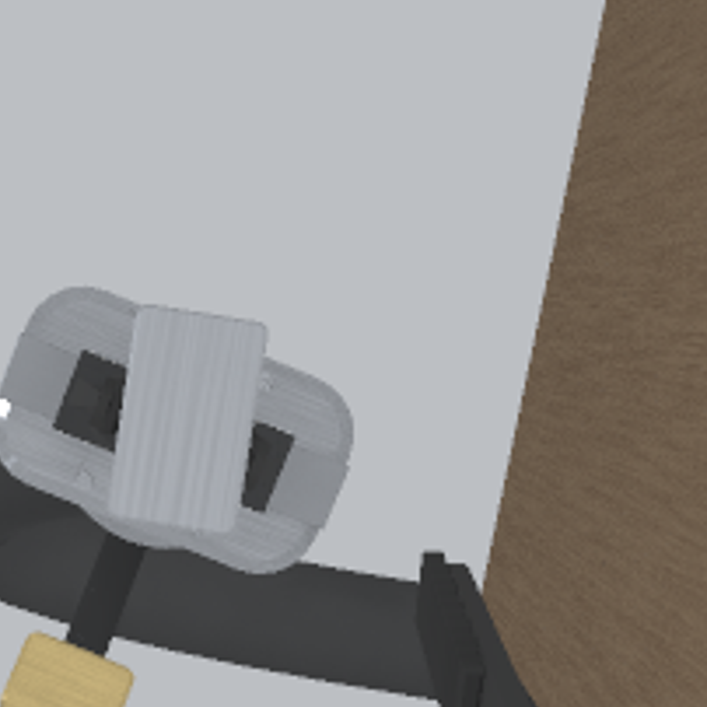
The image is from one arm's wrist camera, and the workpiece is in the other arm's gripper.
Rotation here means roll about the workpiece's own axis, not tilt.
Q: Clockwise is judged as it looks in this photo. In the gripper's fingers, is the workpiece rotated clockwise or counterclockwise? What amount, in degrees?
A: Counterclockwise, 13°
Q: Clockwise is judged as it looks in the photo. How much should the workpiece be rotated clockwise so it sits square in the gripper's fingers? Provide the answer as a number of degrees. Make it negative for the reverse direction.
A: +13
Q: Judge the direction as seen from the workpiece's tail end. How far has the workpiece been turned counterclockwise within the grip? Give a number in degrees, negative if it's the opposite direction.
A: -13
